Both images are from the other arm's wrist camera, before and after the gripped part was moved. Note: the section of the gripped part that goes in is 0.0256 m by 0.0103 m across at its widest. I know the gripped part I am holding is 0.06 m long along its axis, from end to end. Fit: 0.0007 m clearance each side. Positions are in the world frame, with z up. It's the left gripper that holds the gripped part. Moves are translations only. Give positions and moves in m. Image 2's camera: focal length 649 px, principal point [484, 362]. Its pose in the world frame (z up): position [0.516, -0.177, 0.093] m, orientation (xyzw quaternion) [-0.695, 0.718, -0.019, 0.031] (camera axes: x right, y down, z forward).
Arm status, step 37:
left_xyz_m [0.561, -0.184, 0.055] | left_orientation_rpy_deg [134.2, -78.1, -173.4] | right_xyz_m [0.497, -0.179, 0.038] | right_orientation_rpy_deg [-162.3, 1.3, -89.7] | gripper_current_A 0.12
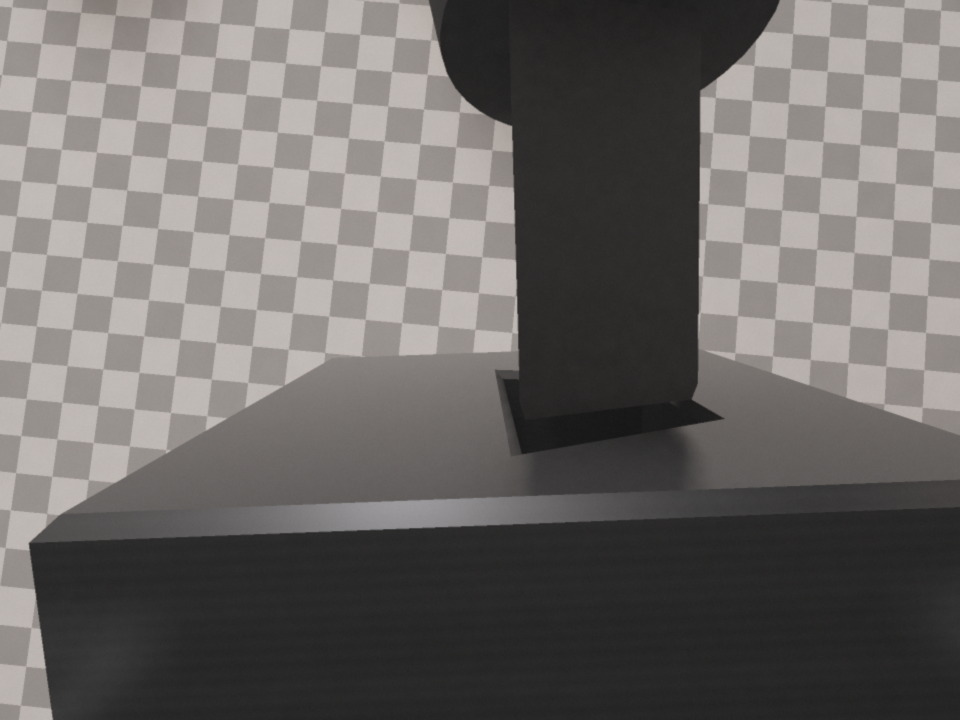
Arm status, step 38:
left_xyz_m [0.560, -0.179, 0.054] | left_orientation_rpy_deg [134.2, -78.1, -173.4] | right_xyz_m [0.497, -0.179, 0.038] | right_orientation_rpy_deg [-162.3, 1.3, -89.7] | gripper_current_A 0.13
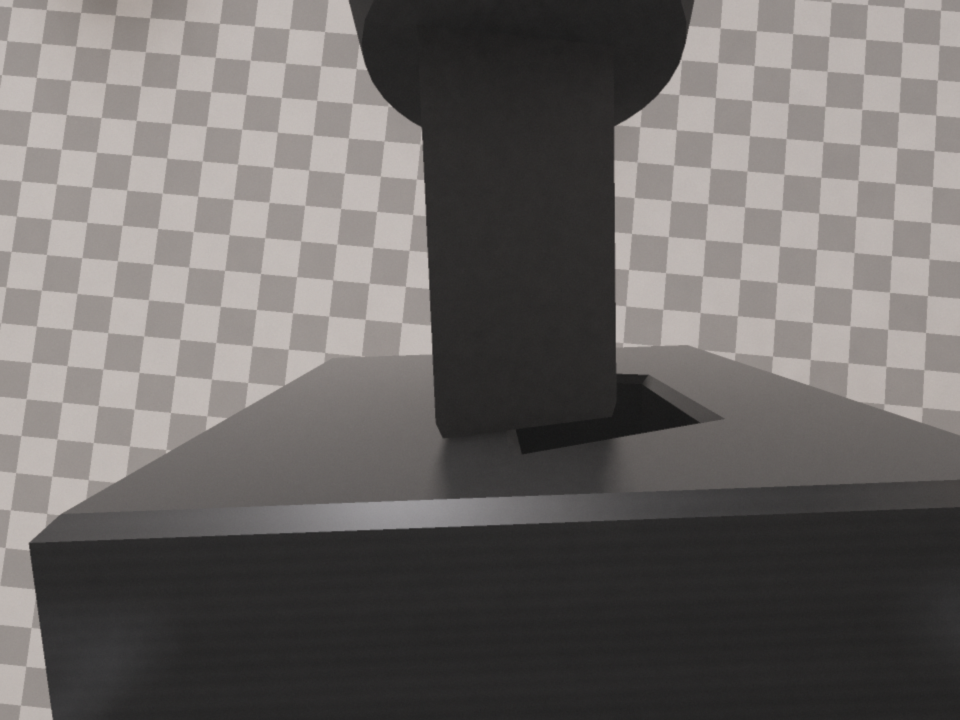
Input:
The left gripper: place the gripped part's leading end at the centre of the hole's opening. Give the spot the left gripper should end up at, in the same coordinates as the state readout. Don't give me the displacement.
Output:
[0.560, -0.183, 0.054]
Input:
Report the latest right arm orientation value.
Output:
[-162.3, 1.3, -89.7]
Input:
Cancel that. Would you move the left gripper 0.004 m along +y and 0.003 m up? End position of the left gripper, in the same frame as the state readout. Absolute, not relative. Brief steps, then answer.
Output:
Now at [0.560, -0.179, 0.054]
Move by [0.000, 0.004, 0.003]
x: 0.560 + 0.000 = 0.560
y: -0.179 + 0.004 = -0.175
z: 0.054 + 0.003 = 0.057
Answer: [0.560, -0.175, 0.057]
